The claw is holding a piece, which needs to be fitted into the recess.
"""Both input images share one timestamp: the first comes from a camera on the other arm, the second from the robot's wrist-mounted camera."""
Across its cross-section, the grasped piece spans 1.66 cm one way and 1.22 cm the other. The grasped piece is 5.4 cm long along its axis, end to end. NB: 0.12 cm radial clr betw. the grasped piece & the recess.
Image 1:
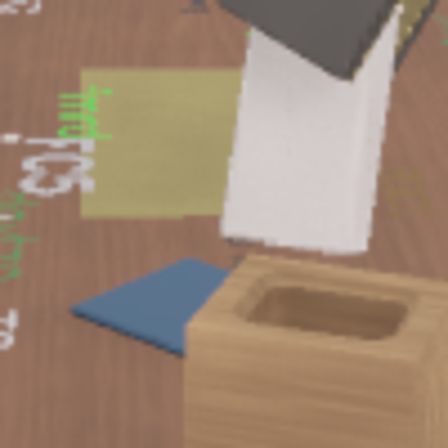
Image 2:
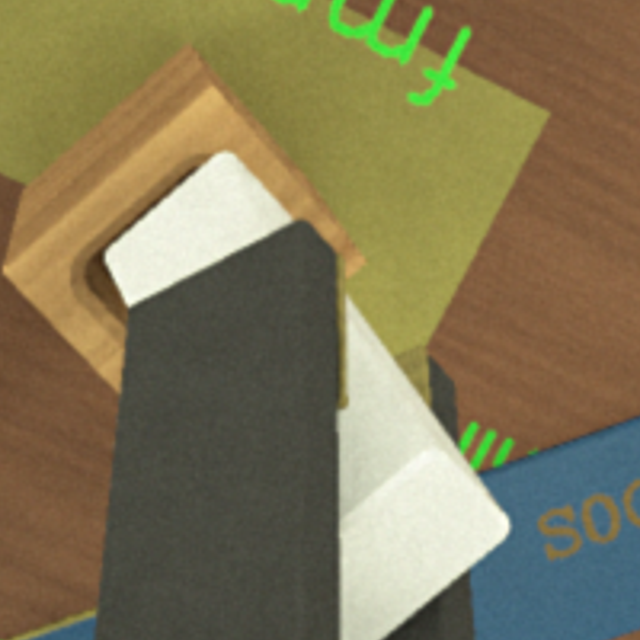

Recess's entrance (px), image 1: [327, 304]
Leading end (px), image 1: [293, 245]
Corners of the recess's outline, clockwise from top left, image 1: [274, 273], [413, 293], [385, 337], [238, 316]
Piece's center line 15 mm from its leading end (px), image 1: [310, 127]
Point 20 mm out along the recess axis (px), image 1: [333, 156]
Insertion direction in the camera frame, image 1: [-0.04, 0.97, 0.25]
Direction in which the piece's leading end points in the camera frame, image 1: [-0.14, 0.99, -0.10]
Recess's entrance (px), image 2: [186, 266]
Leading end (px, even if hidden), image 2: [198, 237]
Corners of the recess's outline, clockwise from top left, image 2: [72, 275], [208, 155], [299, 258], [165, 374]
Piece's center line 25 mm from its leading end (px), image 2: [275, 365]
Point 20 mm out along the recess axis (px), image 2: [197, 313]
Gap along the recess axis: 9 mm
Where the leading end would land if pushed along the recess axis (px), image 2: [193, 220]
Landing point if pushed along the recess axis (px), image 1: [291, 309]

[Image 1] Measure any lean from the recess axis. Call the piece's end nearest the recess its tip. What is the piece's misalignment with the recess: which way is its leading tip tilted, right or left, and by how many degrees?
Left, 6 degrees

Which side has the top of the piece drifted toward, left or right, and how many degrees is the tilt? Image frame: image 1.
Right, 6°

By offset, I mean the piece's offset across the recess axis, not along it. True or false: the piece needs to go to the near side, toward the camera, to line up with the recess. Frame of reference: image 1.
False

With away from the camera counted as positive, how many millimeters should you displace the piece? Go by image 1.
2 mm

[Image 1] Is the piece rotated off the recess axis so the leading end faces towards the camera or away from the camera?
Towards

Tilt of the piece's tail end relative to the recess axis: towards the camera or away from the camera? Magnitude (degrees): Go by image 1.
19° away
